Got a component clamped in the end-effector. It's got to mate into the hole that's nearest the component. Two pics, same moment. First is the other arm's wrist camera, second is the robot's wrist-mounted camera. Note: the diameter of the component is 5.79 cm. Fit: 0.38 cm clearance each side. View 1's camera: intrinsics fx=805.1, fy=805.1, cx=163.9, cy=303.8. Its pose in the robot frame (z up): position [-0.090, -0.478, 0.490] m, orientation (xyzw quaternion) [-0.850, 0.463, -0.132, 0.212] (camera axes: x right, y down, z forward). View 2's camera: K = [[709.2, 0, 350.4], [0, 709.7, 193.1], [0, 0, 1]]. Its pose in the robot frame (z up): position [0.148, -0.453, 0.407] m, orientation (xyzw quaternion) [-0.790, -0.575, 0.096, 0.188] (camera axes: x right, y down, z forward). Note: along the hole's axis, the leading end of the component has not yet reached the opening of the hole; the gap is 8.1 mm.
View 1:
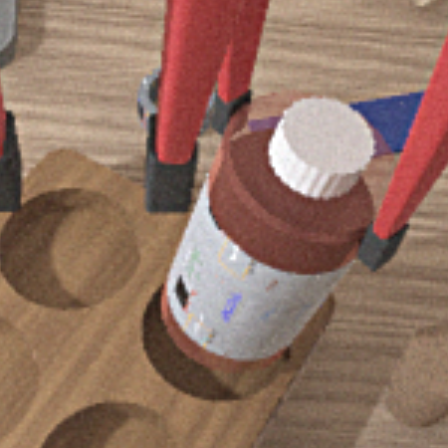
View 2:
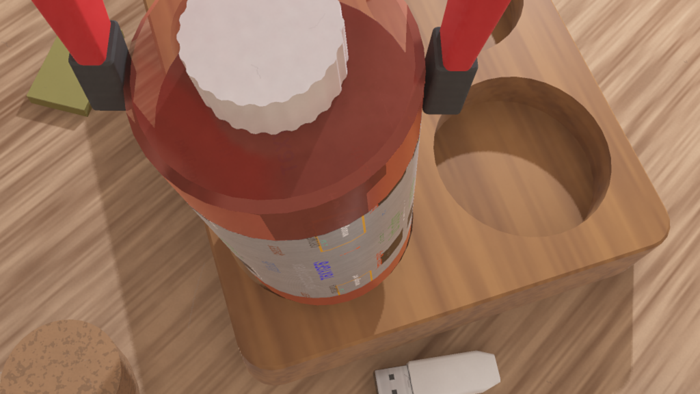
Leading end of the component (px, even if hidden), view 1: (227, 311)
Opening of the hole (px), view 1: (217, 330)
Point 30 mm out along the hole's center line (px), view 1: (224, 296)
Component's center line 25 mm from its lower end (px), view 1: (243, 283)
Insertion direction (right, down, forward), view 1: [-0.03, 0.48, 0.88]
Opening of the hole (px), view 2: (318, 211)
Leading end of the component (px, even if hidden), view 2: (323, 218)
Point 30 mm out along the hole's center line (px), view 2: (320, 172)
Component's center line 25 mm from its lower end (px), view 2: (315, 195)
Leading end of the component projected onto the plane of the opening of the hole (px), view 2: (322, 227)
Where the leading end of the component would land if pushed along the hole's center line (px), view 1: (225, 320)
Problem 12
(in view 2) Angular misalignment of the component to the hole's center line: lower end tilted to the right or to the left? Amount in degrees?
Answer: 7 degrees right
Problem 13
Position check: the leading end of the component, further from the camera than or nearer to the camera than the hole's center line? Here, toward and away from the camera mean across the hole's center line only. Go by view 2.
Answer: Nearer
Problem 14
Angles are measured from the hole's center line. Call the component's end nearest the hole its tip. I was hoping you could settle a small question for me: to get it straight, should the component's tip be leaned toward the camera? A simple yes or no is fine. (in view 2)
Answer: Yes
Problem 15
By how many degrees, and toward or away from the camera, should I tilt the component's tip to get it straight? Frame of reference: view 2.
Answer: 6 degrees, toward the camera.
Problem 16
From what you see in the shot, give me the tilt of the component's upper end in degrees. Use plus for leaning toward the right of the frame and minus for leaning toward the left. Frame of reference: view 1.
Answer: 9°
